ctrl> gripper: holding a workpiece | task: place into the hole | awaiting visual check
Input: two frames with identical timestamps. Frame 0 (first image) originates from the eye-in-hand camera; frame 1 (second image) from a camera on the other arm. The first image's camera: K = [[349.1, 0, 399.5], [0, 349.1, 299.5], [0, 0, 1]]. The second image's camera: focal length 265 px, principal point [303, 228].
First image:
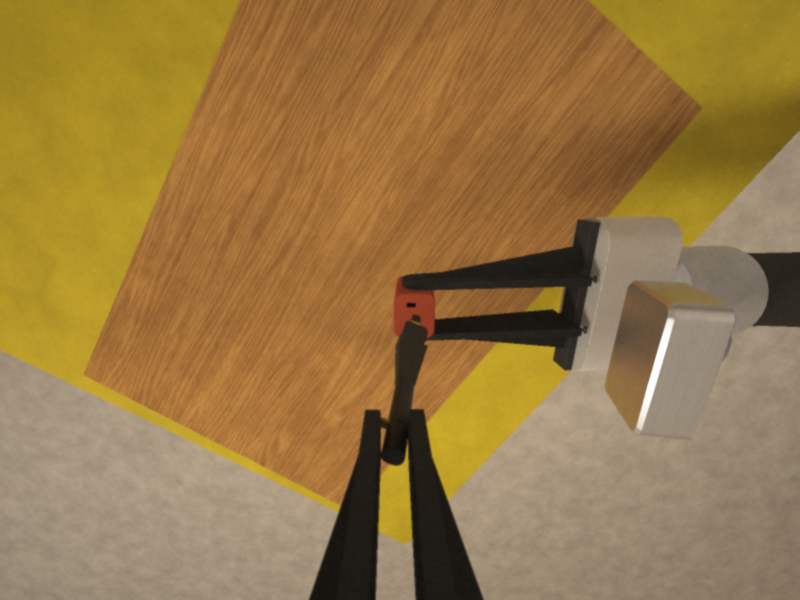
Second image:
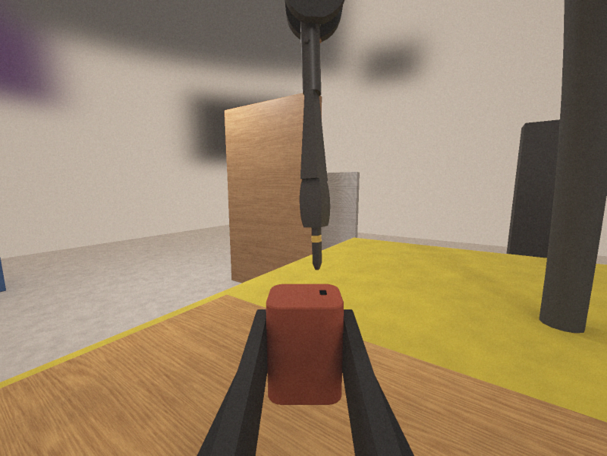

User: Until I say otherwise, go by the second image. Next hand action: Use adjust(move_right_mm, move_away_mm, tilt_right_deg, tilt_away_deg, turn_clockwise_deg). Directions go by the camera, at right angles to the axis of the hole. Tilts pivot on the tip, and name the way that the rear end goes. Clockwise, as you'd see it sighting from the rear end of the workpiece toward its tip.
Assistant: adjust(2.2, 3.1, 2, -4, -20)
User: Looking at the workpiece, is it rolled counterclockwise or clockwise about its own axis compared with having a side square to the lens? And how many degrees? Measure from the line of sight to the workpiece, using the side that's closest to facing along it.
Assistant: Can't tell exactly from this view: probably between 27° clockwise and 9° counterclockwise. A closer look or another angle would help.
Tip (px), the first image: [416, 315]
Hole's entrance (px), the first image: [411, 305]
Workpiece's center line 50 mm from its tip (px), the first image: [408, 366]
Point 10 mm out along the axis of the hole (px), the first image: [411, 311]
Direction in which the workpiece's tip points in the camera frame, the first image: [0.11, -0.37, 0.92]
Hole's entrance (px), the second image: [323, 292]
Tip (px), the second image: [317, 269]
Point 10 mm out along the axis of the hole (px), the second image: [323, 267]
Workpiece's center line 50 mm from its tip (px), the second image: [313, 132]
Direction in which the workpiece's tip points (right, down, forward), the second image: [0.03, 1.00, 0.06]
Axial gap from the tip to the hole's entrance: 10 mm
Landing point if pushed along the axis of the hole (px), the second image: [317, 295]
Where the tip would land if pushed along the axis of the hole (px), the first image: [416, 309]
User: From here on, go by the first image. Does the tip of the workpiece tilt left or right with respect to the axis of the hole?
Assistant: Right
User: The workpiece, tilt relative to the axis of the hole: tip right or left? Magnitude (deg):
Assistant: Right, 5°
